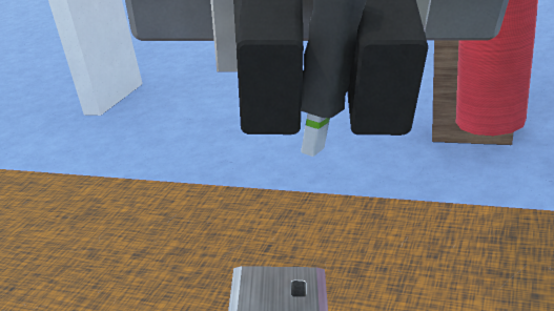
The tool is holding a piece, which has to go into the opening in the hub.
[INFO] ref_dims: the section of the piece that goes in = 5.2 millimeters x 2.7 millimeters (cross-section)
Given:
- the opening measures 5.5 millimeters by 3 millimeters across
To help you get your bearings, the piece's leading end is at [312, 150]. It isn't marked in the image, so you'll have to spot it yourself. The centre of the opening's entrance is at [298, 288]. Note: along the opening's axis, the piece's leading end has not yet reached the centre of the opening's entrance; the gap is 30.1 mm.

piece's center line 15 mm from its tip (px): [327, 70]
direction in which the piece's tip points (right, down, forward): [-0.12, 0.83, 0.54]
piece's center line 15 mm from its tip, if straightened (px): [315, 69]
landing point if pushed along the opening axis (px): [307, 281]

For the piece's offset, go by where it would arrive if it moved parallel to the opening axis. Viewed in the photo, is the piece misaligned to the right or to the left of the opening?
Right

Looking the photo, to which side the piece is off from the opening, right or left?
Right

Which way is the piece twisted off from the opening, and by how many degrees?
Clockwise, 27°

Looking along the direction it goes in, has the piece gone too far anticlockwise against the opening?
No

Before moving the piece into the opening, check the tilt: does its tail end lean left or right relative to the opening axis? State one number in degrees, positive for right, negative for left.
7

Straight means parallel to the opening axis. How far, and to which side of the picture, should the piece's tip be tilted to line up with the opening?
7° to the right

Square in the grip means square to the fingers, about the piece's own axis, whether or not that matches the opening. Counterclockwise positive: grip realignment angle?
+27°

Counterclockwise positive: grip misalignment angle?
-27°

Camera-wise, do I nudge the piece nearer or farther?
nearer

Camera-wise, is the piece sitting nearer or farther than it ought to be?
farther

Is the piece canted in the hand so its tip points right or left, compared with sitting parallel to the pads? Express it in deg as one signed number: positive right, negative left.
-7
